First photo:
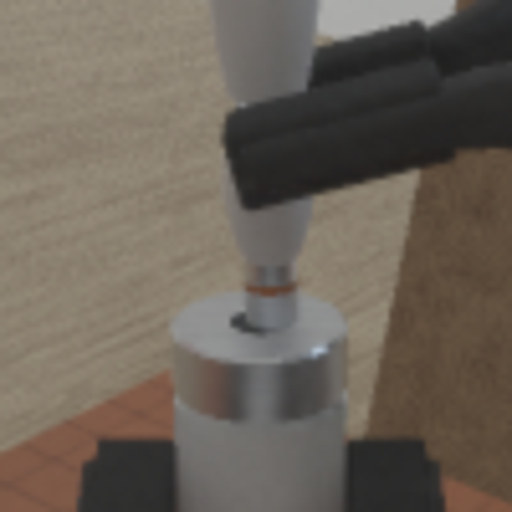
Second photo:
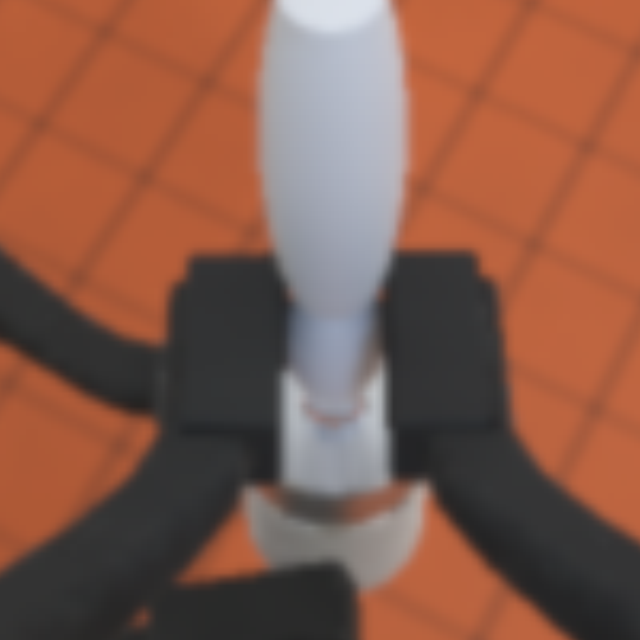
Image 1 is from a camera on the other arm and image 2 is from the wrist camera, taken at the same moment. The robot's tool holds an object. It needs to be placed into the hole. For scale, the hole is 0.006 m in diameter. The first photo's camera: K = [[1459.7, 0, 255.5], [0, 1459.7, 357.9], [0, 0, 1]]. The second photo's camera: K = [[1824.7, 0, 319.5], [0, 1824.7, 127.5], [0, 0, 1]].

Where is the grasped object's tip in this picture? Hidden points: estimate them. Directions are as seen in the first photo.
(271, 320)

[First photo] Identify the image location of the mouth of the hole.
(259, 322)

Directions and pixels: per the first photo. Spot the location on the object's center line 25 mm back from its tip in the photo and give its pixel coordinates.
(265, 72)

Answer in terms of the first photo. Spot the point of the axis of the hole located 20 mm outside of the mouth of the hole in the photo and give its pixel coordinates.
(257, 127)

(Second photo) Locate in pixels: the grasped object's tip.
(334, 417)

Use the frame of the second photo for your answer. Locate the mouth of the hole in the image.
(334, 406)

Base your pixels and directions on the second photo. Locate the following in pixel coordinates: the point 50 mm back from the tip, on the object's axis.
(332, 72)

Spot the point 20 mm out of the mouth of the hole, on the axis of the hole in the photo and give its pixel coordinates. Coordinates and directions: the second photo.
(333, 293)

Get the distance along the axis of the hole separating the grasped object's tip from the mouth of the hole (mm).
0.2 mm

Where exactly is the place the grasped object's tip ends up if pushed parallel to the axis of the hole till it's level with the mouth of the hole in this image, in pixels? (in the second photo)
(334, 418)

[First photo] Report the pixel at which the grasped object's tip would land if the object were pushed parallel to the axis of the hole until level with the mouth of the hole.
(271, 322)

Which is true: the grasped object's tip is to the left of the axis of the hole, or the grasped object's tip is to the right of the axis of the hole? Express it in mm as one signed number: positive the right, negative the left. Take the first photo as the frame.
1.2

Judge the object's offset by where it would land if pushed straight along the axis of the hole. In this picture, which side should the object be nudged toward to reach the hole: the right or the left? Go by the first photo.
It should be nudged toward the left.

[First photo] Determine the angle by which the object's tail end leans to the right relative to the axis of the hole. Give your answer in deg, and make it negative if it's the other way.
-1
